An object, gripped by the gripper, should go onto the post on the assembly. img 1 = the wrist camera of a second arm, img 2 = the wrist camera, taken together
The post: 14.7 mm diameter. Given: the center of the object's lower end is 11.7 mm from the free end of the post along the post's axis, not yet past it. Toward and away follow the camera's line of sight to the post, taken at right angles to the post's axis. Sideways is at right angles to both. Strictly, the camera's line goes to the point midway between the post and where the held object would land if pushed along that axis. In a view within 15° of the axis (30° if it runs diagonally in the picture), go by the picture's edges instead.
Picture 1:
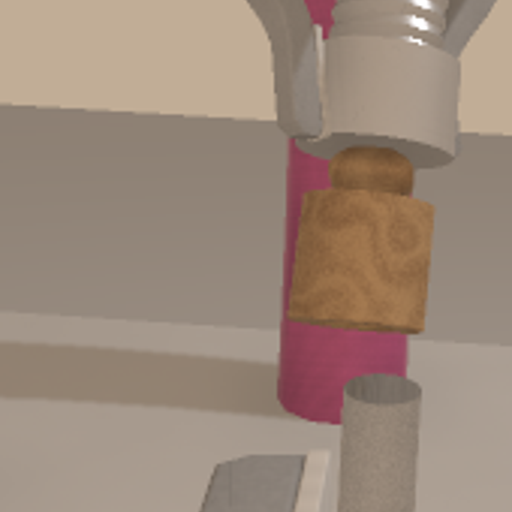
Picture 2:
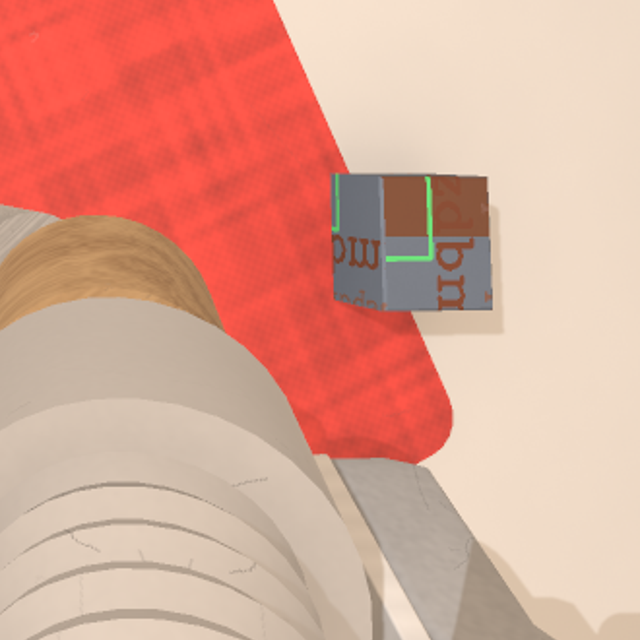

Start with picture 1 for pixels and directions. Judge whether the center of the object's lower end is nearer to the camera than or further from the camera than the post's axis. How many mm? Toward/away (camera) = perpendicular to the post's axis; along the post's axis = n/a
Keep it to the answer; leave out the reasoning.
further, 0.5 mm
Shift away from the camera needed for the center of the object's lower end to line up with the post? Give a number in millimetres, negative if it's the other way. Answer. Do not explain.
-0.5
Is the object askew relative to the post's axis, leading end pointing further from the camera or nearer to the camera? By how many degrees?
nearer, 23°
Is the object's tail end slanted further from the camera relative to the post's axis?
yes
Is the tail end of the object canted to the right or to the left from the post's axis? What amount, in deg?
right, 3°
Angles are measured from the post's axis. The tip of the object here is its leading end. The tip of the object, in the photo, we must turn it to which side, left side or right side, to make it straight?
right
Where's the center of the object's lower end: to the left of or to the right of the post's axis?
left
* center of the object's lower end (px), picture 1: [355, 326]
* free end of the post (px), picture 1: [382, 388]
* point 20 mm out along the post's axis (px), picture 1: [388, 284]
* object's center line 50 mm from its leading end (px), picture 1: [383, 71]
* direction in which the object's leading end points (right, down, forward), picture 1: [-0.09, 0.94, -0.32]
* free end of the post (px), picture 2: [35, 271]
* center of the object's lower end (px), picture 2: [97, 323]
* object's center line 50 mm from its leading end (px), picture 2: [129, 592]
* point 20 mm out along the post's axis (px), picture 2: [95, 293]
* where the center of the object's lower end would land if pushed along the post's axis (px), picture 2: [62, 308]
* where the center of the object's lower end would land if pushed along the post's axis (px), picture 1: [352, 386]
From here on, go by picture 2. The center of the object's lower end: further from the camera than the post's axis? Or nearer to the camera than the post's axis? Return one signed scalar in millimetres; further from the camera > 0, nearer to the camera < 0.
+4.9
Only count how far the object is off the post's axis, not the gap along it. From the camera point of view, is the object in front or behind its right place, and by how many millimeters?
Behind, 4.9 mm
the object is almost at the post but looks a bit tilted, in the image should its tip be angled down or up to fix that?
its tip should be angled down.
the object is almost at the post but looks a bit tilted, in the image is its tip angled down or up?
its tip is angled up.
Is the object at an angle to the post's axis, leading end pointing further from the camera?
yes
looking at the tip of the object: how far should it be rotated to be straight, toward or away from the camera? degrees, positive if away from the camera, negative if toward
-13°
